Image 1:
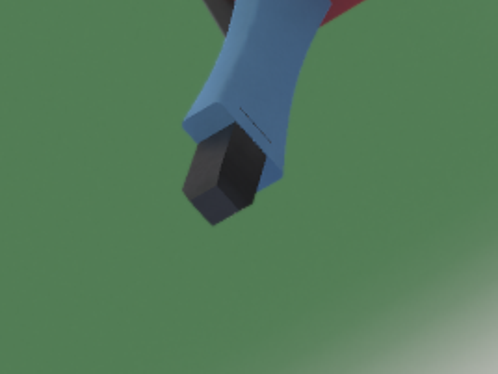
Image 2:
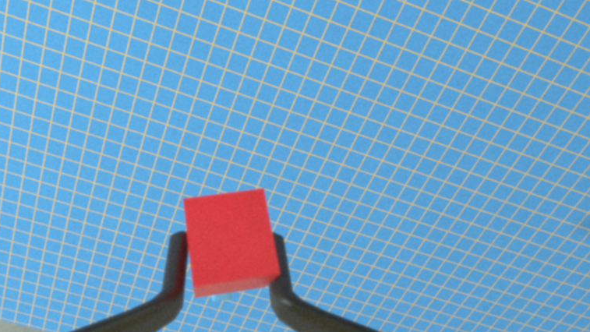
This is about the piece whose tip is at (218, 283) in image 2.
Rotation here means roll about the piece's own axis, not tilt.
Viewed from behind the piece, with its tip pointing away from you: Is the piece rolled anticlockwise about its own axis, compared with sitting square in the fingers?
Yes
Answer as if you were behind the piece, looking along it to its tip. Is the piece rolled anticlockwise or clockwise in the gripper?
Anticlockwise
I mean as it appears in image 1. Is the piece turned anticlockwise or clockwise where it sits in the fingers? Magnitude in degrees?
Clockwise, 9°
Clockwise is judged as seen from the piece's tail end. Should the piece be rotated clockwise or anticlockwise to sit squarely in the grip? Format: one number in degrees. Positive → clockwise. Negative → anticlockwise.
+9
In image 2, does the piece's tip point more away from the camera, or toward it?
Away
